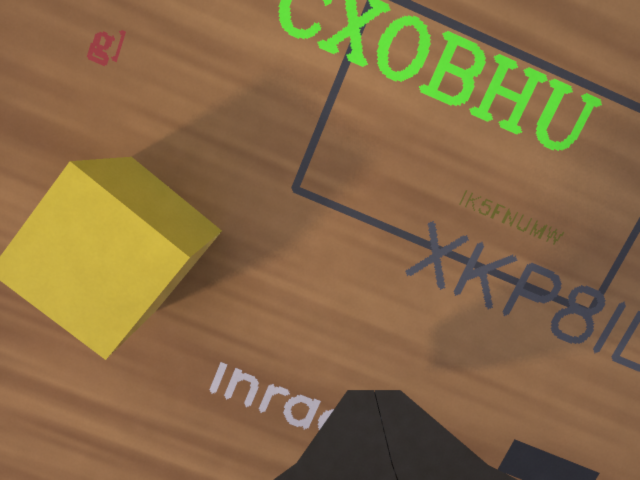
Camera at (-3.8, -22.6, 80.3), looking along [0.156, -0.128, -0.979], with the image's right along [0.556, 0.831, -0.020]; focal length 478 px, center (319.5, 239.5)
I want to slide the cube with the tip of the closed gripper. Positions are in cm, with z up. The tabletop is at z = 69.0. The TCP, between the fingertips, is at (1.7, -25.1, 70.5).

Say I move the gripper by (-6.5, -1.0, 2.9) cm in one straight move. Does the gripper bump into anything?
No

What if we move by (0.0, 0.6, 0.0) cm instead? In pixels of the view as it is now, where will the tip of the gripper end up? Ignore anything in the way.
(397, 396)

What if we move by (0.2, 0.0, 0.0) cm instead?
(377, 417)
